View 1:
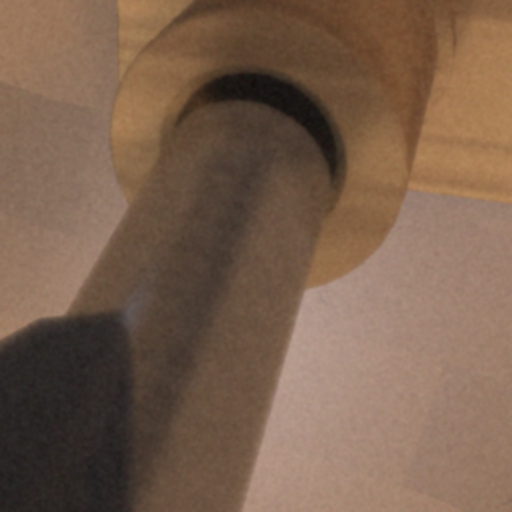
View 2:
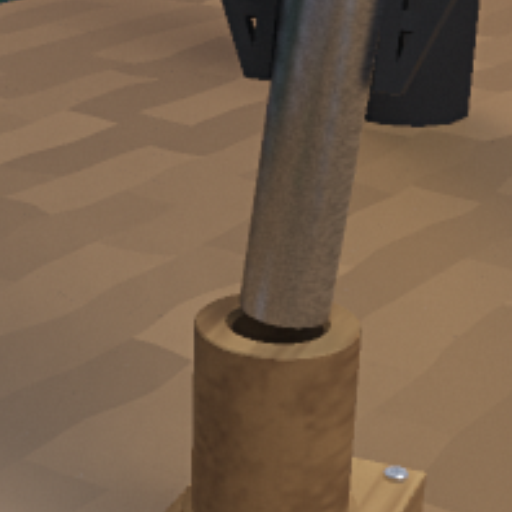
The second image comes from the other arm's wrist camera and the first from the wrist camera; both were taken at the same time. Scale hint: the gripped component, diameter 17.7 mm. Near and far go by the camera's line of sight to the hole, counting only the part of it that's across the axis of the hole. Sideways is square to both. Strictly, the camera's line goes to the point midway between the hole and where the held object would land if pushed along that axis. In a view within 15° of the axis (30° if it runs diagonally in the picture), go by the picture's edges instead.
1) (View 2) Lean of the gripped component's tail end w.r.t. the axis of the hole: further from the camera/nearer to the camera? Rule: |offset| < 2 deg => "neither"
neither
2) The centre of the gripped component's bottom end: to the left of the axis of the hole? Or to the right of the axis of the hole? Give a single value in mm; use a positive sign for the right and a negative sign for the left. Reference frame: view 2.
1.1
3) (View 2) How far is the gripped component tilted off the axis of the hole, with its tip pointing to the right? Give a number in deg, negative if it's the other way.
-6
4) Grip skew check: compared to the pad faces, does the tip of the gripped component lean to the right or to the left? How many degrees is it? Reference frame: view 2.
6 deg left
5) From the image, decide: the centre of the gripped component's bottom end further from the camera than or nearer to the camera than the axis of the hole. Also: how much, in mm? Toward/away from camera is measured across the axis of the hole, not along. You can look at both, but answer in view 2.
0.2 mm nearer
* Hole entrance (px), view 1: (250, 155)
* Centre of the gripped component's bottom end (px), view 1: (245, 177)
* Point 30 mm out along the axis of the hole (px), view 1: (166, 297)
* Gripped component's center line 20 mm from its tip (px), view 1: (196, 290)
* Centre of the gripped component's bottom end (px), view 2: (284, 308)
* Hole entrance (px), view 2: (278, 322)
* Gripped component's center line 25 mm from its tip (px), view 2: (304, 183)
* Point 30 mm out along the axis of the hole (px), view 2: (285, 171)
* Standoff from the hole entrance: 3.1 mm
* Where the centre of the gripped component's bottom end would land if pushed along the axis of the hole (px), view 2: (283, 323)
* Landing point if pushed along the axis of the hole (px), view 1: (252, 165)
